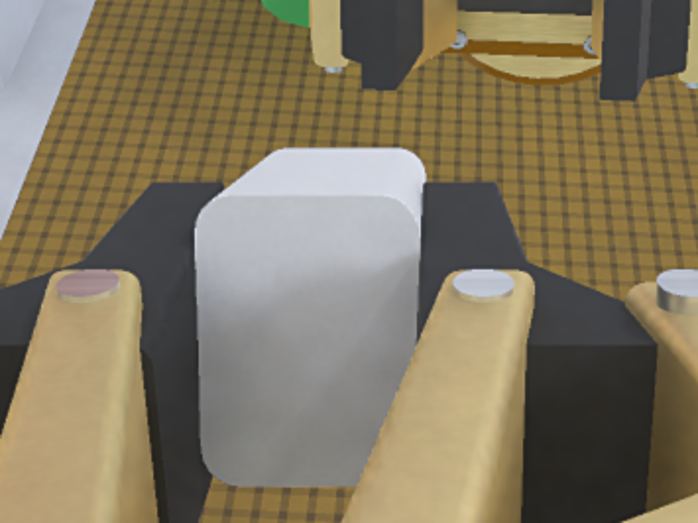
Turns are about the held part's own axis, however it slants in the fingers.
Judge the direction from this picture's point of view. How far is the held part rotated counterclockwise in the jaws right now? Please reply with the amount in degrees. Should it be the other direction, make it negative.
0
